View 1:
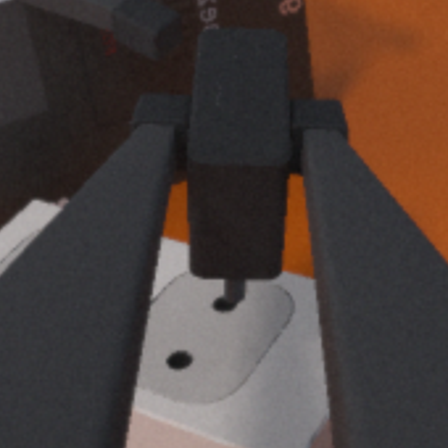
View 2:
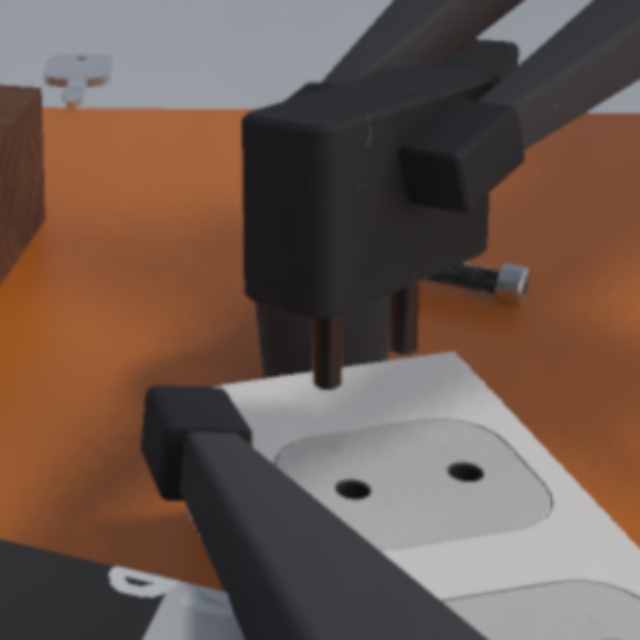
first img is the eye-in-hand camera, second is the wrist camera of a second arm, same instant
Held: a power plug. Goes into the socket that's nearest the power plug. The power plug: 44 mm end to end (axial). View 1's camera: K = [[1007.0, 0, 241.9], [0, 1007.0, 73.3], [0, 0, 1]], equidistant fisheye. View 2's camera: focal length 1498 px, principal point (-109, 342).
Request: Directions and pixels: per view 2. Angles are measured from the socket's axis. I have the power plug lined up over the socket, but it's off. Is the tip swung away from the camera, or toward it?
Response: Toward the camera.
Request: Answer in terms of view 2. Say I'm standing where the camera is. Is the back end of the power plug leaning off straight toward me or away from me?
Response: Away
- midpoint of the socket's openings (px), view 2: (409, 480)
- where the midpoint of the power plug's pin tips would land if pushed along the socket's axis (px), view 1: (245, 324)
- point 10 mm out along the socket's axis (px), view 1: (196, 297)
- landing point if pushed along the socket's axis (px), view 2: (357, 459)
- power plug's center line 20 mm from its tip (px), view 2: (368, 249)
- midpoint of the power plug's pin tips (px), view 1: (235, 263)
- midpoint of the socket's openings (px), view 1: (203, 331)
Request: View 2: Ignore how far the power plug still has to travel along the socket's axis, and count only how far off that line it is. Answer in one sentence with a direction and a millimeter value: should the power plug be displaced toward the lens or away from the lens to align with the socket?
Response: It should be displaced 4 mm toward the lens.
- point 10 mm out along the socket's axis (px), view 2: (415, 429)
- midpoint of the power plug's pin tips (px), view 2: (366, 368)
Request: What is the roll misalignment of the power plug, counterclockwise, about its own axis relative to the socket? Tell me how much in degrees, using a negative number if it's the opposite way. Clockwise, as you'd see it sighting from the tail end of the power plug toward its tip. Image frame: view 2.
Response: 29
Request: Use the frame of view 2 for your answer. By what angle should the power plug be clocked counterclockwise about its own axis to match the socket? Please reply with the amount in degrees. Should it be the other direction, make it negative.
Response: -29
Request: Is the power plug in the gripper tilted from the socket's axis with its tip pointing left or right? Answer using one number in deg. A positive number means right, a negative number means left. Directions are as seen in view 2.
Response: 4
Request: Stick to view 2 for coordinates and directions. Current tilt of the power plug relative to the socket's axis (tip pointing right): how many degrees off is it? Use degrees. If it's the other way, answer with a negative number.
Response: 4
